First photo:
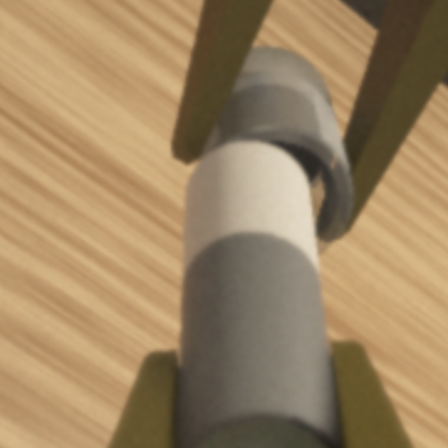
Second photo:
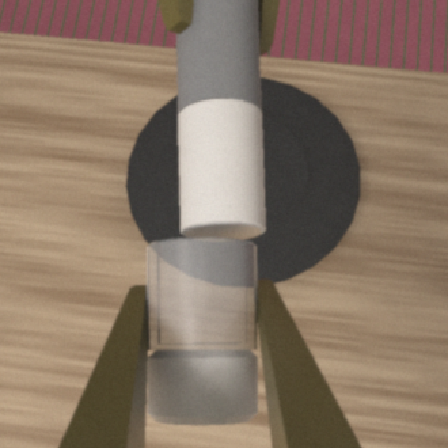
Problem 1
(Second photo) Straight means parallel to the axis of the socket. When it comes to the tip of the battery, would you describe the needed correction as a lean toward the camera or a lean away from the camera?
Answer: Away

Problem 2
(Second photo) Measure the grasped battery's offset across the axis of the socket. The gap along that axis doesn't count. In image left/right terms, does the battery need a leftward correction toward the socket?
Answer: Yes

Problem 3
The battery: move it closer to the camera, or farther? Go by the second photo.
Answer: Closer
